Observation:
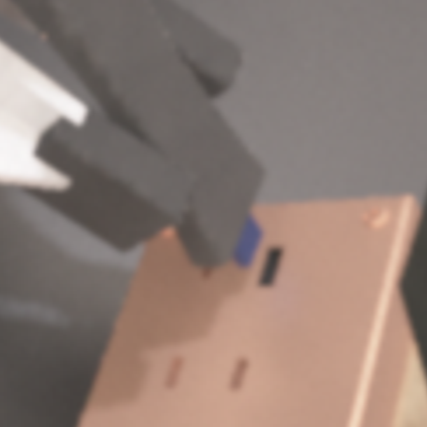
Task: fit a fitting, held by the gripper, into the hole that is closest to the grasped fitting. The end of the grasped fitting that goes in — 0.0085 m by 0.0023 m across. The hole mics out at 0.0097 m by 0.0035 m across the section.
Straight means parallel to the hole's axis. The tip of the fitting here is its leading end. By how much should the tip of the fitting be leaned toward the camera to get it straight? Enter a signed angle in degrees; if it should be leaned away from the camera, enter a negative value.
-2°

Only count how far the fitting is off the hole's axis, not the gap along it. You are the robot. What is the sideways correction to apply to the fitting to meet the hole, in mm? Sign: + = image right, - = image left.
+1.4 mm

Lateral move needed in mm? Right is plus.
1.4 mm

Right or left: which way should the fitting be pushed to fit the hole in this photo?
It should be pushed to the right.
